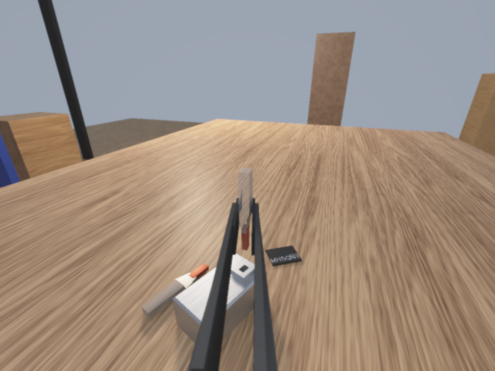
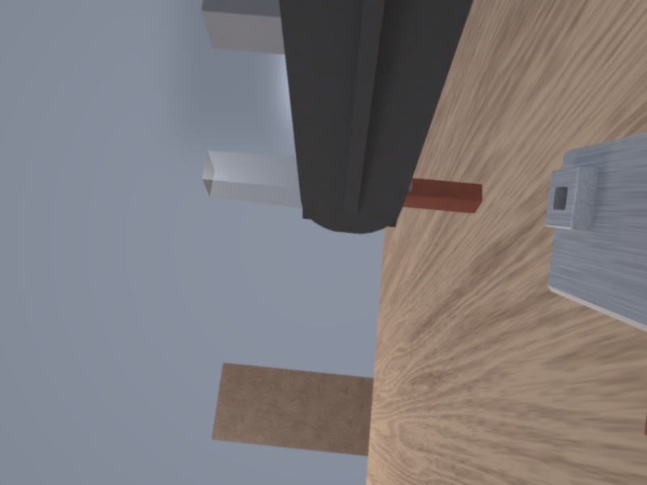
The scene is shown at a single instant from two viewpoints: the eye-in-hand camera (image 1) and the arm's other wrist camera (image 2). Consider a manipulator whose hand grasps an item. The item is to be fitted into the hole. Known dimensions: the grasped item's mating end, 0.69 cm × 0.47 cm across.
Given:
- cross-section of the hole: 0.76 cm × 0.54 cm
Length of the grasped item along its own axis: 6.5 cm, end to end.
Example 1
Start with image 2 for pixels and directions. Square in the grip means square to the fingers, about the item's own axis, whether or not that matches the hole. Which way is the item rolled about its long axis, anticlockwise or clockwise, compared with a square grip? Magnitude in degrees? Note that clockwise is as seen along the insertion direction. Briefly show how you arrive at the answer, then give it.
Across its tip, its midline runs from (478, 208) to (478, 190)
Square in the fingers, that would run from (479, 206) to (477, 191)
So it's rolled about 13° clockwise
Answer: 13 deg clockwise
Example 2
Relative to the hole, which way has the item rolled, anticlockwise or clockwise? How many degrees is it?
25 deg anticlockwise
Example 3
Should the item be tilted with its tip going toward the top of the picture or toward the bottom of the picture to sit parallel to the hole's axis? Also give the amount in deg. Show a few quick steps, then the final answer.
Tip at (478, 199)
50 mm back along its center line: (269, 180)
If it were straight, that would be at (269, 180)
The difference has a component of 0.0 px toward the top of the picture
At about 4.18 px/mm, that's 0.0 / 4.18 = 0.0 mm
Its back end leans asin(0.0 / 50) = 0° that way
Answer: 0 deg
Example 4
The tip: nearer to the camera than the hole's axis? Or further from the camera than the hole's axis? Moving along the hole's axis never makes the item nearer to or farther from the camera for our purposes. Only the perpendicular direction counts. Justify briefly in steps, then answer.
Image 2: tip at (478, 199), hole at (560, 198)
Image 1: tip at (245, 247), hole at (243, 268)
Let g be the gap along the axis, d the offset away from image 2's camera, and s the offset downward in image 2
s ≈ 1.9 mm
In image 2 it looks 17.8 mm out along the axis: 0.94 g + 0.35 d = 17.8
In image 1 it looks 1.4 mm across the axis (right is positive): 0.69 d - 0.73 s = 1.4
Solving: g = 17.4 mm, d = 4.0 mm
Answer: Further
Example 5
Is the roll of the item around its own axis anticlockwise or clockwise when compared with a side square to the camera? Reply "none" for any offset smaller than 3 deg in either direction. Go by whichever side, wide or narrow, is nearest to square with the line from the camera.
Anticlockwise
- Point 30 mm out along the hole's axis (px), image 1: (243, 237)
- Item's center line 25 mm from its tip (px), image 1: (245, 220)
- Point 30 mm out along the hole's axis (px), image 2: (429, 186)
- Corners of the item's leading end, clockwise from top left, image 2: (482, 183), (482, 201), (474, 214), (474, 196)
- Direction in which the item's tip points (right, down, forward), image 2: [1.00, 0.09, -0.03]
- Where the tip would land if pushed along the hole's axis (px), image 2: (552, 205)
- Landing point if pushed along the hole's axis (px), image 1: (245, 264)
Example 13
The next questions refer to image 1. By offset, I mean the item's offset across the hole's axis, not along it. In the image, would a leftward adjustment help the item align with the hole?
Yes
